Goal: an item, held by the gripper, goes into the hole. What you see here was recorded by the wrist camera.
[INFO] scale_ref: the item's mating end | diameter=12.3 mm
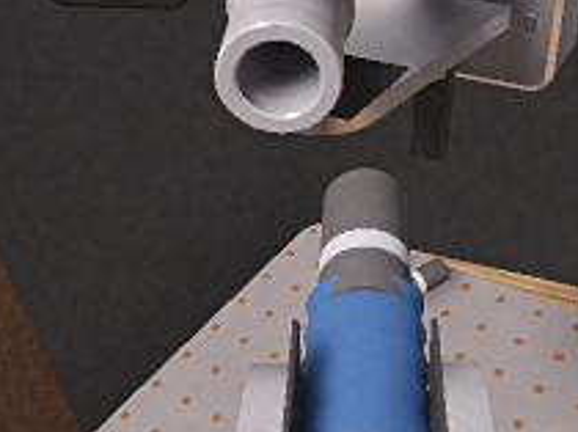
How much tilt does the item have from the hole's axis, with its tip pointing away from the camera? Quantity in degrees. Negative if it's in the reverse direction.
0
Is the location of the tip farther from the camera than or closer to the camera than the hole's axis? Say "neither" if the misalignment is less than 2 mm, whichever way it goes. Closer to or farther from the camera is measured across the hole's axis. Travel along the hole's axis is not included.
Farther
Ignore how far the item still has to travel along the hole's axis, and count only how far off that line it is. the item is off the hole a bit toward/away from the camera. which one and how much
away, 14.4 mm
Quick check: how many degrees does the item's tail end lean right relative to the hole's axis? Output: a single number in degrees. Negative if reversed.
0
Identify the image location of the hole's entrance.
[278, 80]
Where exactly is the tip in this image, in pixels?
[365, 200]
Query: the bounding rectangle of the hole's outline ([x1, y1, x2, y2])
[236, 42, 321, 116]
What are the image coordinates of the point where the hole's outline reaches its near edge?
[280, 42]
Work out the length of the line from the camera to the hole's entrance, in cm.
13.0 cm
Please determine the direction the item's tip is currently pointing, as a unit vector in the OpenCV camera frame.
[-0.02, -0.47, 0.88]
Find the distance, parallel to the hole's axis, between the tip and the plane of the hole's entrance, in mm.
8.5 mm
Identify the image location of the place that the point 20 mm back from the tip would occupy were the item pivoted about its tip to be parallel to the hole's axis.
[365, 296]
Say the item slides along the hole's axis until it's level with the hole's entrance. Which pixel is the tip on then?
[365, 167]
